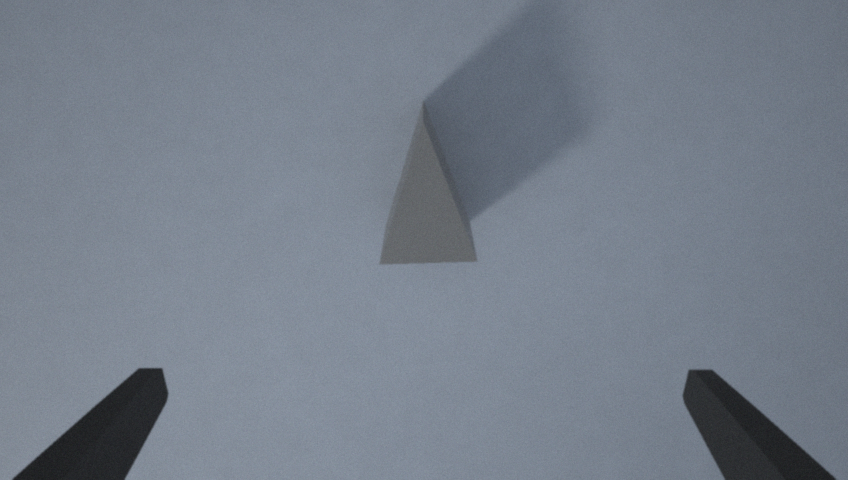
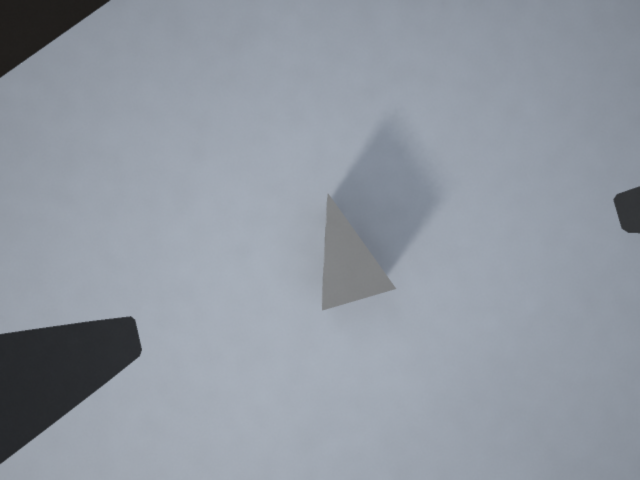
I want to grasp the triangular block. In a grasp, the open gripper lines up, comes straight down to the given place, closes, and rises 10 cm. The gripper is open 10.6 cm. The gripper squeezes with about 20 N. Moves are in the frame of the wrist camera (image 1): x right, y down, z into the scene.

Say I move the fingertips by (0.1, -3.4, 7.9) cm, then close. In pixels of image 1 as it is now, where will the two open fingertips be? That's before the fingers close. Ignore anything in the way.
(276, 226) and (580, 226)

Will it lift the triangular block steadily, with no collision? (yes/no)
no
